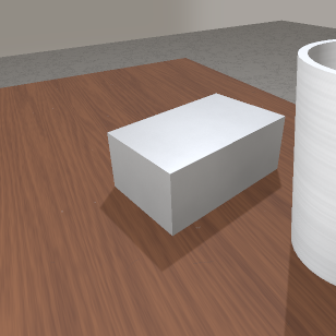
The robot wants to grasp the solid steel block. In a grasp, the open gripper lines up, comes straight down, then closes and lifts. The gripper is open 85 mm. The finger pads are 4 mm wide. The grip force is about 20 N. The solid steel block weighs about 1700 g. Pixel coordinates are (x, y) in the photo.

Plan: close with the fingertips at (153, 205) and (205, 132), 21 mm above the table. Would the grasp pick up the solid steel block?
No.
